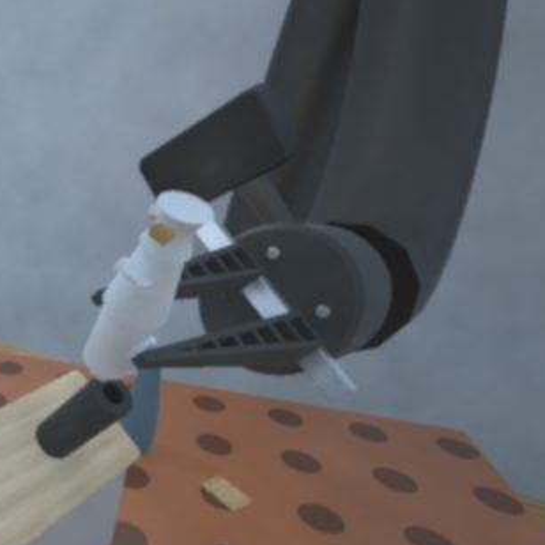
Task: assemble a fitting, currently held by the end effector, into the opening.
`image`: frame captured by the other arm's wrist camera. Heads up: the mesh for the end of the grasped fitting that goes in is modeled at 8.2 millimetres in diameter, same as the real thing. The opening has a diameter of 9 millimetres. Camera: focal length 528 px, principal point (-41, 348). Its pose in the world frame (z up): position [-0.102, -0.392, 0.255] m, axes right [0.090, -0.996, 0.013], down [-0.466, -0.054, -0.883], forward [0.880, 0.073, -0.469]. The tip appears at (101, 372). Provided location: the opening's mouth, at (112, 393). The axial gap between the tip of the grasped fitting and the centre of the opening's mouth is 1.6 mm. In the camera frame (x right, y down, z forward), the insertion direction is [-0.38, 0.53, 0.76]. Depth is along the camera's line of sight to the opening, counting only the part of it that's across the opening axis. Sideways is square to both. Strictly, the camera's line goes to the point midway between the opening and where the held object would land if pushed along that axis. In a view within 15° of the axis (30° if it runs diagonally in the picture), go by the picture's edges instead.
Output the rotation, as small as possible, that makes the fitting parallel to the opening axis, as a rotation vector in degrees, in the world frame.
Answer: [15, -5, 5]
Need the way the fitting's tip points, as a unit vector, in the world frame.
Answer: [0.33, 0.14, -0.93]
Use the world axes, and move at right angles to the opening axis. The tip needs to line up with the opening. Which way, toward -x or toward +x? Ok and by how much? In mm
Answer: -x, 4.9 mm
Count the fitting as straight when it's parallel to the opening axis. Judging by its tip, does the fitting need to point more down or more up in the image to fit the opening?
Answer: up
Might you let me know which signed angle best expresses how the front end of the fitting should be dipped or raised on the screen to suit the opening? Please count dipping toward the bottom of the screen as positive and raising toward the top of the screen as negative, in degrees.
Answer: -15°
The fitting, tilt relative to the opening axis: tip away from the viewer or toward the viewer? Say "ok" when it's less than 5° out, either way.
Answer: away
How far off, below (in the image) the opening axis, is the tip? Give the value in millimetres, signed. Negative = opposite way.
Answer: -8.5
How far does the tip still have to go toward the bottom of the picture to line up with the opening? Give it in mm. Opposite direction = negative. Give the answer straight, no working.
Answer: 8.5
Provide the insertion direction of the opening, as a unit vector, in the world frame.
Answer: [0.38, 0.41, -0.83]
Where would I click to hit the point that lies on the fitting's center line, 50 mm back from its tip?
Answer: (154, 268)
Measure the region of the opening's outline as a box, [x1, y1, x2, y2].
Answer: [102, 382, 123, 404]
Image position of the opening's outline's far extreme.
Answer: (119, 388)
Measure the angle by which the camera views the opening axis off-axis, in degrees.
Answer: 49°
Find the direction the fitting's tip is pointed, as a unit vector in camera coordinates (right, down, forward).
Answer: [-0.12, 0.66, 0.74]
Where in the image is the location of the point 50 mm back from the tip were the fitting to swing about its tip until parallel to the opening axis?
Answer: (197, 290)
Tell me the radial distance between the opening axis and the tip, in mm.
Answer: 8.6 mm
